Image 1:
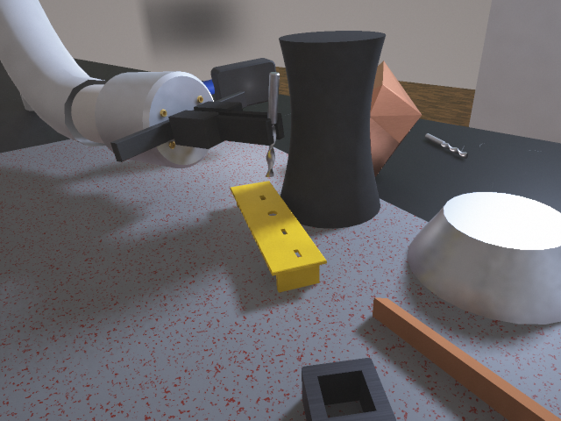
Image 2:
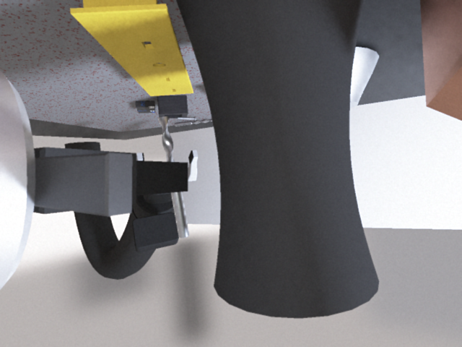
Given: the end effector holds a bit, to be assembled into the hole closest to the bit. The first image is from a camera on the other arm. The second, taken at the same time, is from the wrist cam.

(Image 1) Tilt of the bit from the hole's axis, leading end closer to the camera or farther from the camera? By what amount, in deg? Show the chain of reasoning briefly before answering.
If it were straight, the bit would be seen about 66° from end-on
It's seen about 63° from end-on
Its rear end leans 66 - 63 = 3° closer to the camera, so its leading end points farther from the camera
Answer: 3° farther
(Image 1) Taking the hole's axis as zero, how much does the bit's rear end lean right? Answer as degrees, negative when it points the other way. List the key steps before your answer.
Leading end at (269, 176)
50 mm back along its center line: (273, 98)
If it were straight, that would be at (265, 96)
The difference has a component of 8.3 px right
At about 1.74 px/mm, that's 8.3 / 1.74 = 4.8 mm
Its rear end leans asin(4.8 / 50) = 6° that way, so its leading end points left
Answer: 6
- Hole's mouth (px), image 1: (272, 213)
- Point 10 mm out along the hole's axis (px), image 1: (271, 199)
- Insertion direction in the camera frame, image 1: [0.04, 0.88, 0.48]
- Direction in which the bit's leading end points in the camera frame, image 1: [-0.06, 0.85, 0.53]
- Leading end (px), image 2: (163, 117)
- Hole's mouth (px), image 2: (159, 65)
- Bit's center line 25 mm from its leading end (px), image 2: (171, 164)
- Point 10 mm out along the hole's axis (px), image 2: (161, 84)
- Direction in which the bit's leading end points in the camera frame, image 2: [-0.15, -0.98, -0.10]
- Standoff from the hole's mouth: 26.7 mm
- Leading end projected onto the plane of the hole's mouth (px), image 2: (158, 65)
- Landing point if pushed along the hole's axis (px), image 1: (271, 213)
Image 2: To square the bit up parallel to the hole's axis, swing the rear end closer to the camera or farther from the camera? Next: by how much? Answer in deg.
4° closer
